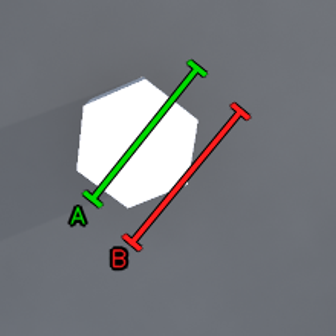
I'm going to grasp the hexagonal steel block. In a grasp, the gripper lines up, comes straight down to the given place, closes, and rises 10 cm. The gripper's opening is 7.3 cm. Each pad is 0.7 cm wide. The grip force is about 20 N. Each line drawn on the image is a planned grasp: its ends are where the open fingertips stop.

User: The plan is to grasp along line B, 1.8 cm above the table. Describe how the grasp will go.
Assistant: It slips out as the fingers close.
